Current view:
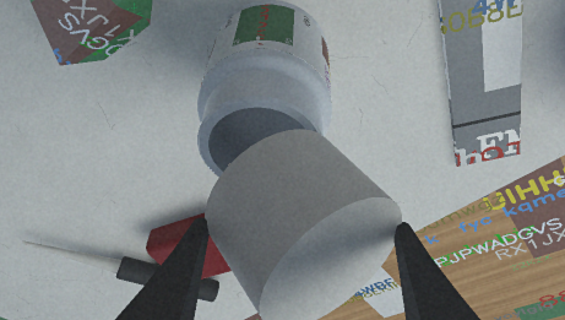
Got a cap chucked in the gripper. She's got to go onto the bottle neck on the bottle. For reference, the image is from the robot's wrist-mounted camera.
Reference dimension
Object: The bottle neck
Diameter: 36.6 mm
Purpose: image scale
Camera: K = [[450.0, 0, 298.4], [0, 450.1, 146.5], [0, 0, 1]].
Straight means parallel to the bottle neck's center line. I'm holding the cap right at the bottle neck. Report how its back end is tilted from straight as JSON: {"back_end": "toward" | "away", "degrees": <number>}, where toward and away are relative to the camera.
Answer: {"back_end": "toward", "degrees": 5}
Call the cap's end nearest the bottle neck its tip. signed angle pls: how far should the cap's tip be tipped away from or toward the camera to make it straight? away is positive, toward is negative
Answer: -5°
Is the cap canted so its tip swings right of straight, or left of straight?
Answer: Left
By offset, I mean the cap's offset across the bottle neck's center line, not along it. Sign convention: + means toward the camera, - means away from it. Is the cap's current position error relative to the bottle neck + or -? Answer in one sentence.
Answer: The error is -.
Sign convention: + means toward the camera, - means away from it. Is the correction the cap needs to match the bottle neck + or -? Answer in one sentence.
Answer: The correction is +.
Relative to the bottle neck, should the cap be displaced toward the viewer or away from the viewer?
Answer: Toward the viewer
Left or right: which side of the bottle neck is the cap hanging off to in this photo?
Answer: right
